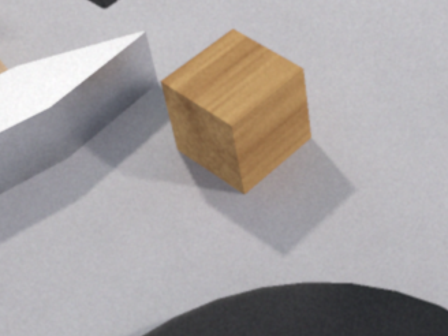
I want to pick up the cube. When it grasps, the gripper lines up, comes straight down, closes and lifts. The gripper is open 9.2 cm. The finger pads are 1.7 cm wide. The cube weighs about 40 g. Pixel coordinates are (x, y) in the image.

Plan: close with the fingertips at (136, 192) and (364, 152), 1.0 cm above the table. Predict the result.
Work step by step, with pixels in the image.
Way in: clear.
The fingers overlap it by 3.1 cm from their tips.
They meet a corner or a slope.
That's too steep for friction to hold.
Answer: It slips out as the fingers close.
